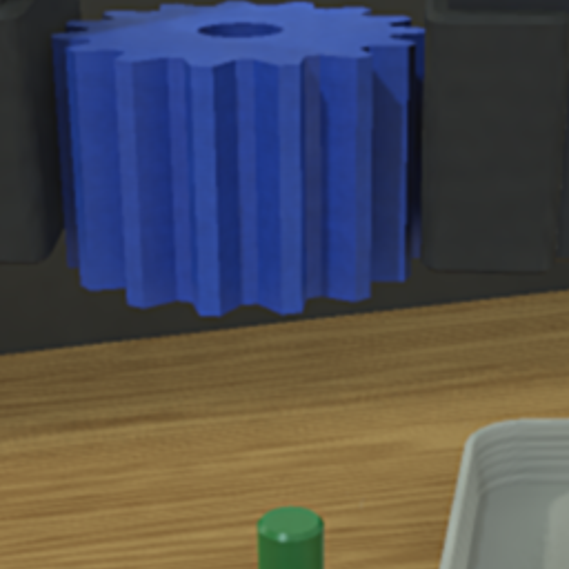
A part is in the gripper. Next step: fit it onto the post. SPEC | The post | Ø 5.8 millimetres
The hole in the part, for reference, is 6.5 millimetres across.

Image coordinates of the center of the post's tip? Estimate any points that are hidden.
(290, 519)
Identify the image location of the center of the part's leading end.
(245, 253)
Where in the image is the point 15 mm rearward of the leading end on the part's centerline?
(241, 65)
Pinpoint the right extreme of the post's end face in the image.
(318, 519)
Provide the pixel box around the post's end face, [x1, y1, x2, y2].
[262, 506, 318, 534]
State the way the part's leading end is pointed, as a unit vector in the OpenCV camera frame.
[0.00, 0.94, 0.35]
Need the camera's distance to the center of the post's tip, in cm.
12.5 cm
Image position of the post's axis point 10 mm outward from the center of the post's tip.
(289, 413)
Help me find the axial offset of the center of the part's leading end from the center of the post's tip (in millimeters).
24 mm
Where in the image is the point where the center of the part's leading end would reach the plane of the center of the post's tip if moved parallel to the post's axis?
(251, 522)
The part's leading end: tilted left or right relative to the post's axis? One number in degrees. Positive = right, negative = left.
0
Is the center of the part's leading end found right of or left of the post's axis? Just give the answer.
Left
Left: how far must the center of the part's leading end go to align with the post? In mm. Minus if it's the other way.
-3
